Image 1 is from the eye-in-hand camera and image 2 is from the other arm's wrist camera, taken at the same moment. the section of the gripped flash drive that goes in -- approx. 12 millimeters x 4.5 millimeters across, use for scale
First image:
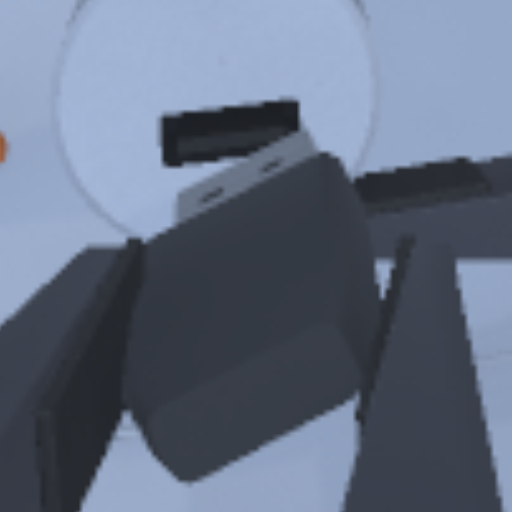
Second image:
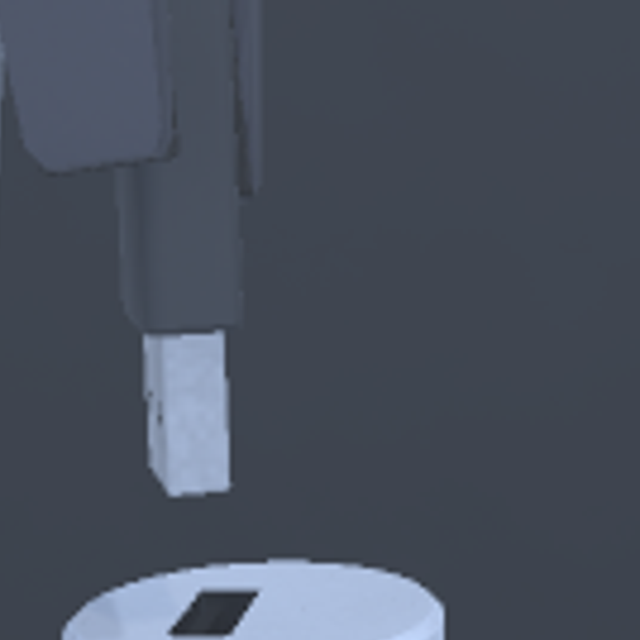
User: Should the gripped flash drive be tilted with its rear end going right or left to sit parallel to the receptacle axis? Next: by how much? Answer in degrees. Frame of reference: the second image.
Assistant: 1 degree right

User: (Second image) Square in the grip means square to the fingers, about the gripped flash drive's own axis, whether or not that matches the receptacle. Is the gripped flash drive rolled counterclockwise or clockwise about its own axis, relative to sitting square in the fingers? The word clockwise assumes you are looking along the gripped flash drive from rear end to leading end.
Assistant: Counterclockwise

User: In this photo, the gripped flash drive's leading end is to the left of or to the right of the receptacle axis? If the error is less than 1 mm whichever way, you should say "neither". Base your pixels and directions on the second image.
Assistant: Left

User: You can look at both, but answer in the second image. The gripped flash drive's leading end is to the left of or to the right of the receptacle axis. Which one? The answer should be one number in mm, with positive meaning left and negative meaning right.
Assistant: 1.7

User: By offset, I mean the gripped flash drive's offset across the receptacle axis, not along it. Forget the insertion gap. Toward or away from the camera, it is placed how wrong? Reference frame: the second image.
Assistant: Too much toward the camera

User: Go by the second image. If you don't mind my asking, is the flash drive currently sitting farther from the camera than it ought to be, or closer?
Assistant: closer

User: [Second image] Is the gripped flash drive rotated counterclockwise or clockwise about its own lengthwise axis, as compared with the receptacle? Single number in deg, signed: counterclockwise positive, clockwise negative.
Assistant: 21

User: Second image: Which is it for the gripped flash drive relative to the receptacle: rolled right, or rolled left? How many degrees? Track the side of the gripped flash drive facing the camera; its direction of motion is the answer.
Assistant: 21 degrees right

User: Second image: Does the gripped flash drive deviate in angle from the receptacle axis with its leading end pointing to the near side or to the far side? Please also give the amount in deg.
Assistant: 1 degree to the near side
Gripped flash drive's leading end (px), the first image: [253, 182]
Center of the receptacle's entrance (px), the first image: [231, 132]
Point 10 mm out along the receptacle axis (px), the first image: [231, 165]
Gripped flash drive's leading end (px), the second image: [189, 478]
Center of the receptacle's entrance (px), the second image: [215, 612]
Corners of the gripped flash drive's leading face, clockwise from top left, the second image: [149, 466], [207, 461], [231, 491], [168, 497]
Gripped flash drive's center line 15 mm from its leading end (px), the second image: [179, 282]
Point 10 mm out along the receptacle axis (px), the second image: [212, 485]
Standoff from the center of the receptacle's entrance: 10.9 mm
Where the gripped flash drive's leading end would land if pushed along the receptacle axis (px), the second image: [192, 618]
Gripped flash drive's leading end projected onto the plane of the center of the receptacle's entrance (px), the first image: [252, 145]

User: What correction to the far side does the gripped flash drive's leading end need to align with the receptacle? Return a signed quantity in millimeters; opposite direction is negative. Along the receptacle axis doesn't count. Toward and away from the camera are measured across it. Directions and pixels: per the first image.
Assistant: -1.3

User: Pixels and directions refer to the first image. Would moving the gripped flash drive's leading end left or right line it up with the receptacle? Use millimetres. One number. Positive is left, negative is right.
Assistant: 1.8

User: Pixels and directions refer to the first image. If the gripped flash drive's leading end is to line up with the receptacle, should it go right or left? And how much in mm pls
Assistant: 1.8 mm left
